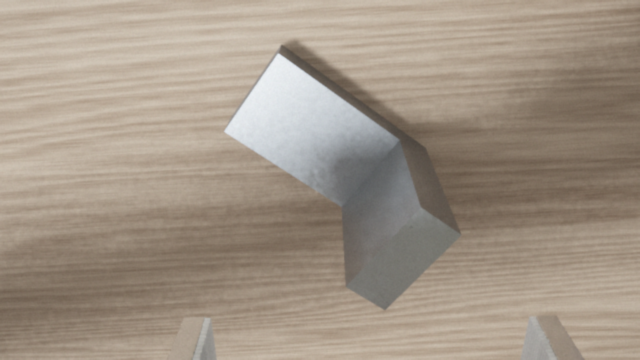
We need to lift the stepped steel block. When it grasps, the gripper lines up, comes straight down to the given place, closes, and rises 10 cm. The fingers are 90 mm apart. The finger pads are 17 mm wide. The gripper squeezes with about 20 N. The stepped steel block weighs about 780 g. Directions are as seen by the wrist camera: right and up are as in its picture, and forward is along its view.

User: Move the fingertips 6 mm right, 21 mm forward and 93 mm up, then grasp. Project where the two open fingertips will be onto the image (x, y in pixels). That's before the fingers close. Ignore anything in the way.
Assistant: (244, 39) and (517, 35)

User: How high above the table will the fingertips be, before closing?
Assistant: 51 mm

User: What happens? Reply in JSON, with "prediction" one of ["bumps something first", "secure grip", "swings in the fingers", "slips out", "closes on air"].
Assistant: {"prediction": "closes on air"}

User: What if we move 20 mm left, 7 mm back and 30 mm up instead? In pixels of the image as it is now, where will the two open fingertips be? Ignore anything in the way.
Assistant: (139, 238) and (461, 236)

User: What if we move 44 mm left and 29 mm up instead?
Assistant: (64, 241) and (372, 238)
